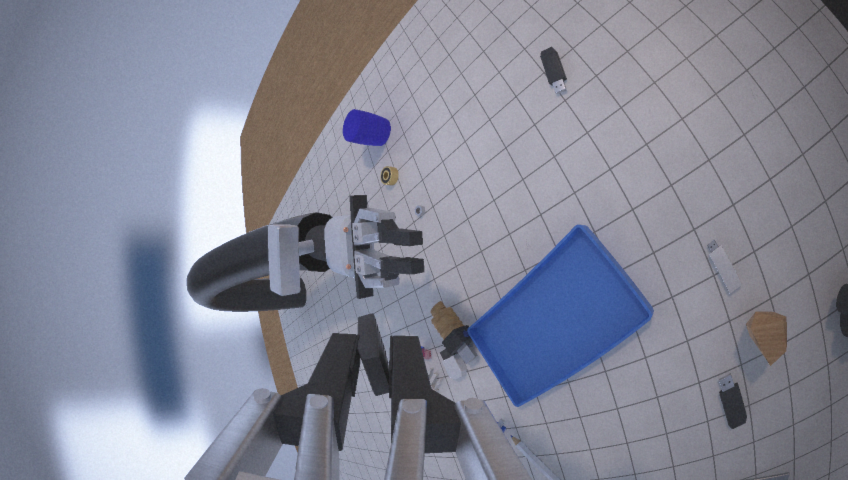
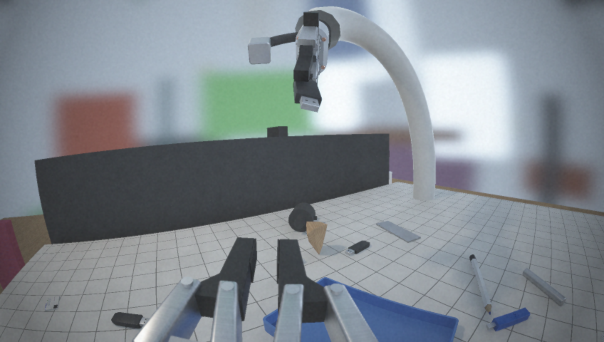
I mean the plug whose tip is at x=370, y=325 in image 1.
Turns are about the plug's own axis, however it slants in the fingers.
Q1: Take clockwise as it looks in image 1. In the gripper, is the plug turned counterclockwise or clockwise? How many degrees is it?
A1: 16.5 degrees counterclockwise
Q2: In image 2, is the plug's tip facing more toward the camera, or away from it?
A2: Toward
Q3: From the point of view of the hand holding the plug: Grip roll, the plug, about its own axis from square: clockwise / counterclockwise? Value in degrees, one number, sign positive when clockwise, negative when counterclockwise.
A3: -16.5
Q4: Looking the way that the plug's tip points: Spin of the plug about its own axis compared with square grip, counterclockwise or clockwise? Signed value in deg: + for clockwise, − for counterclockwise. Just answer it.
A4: -16.5
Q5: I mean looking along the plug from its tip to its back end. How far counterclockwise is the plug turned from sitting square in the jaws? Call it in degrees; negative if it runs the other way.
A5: -16.5
